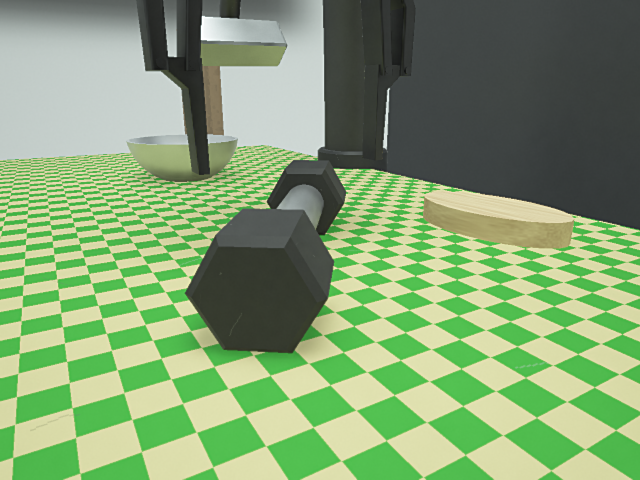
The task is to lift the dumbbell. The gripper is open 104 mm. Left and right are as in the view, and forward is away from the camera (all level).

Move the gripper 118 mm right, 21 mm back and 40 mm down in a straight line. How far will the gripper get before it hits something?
About 46 mm
